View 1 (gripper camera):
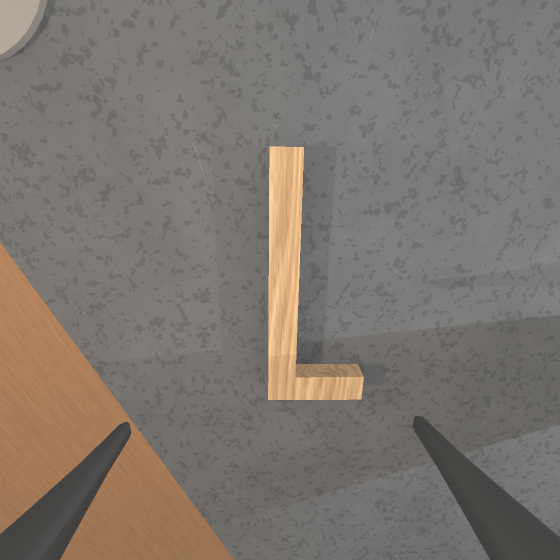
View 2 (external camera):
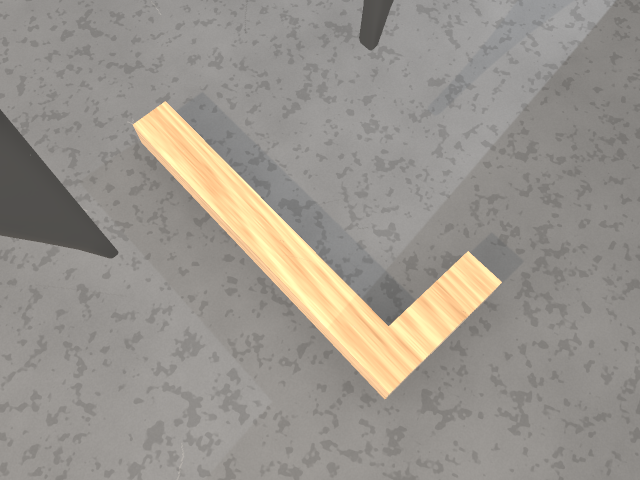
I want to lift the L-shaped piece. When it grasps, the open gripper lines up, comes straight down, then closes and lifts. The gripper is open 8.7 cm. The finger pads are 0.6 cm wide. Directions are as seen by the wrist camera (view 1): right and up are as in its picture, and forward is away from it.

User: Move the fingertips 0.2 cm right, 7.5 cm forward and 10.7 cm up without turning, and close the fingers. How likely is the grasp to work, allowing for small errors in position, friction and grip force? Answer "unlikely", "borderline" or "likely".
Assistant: likely

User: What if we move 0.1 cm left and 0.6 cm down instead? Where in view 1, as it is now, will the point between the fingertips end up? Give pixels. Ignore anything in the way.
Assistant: (272, 445)

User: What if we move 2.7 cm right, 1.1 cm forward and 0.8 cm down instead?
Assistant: (352, 431)

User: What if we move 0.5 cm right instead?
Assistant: (288, 425)

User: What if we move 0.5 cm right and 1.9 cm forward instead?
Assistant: (288, 399)

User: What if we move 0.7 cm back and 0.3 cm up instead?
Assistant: (273, 427)

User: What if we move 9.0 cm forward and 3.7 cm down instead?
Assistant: (276, 412)

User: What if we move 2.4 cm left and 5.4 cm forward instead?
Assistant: (228, 371)
